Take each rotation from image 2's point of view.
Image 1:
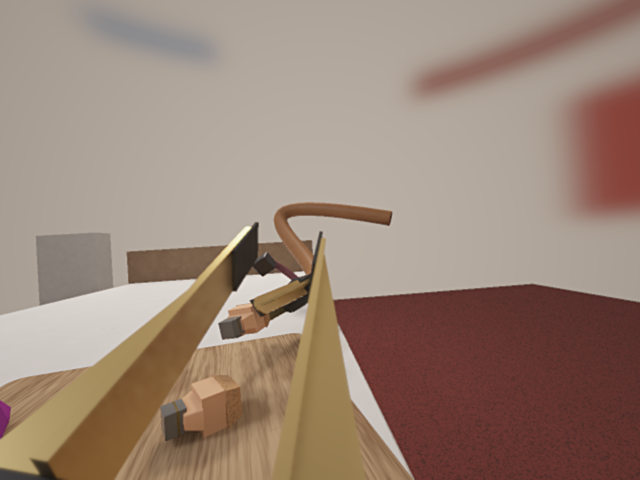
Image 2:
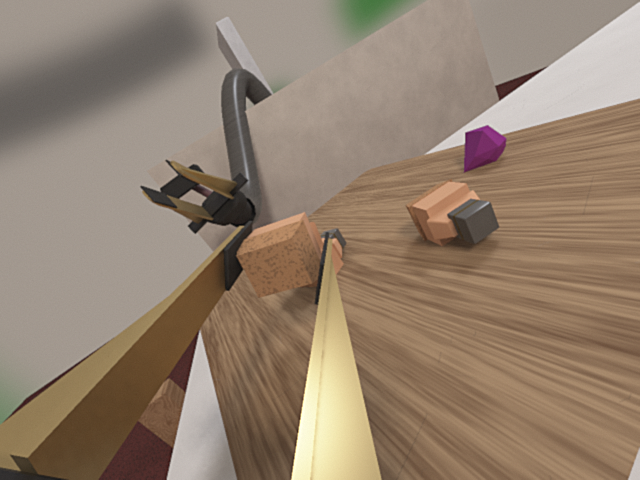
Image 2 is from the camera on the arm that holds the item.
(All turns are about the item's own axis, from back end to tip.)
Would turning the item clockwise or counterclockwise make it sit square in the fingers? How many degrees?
clockwise, 28°
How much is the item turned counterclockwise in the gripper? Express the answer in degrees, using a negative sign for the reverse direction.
28
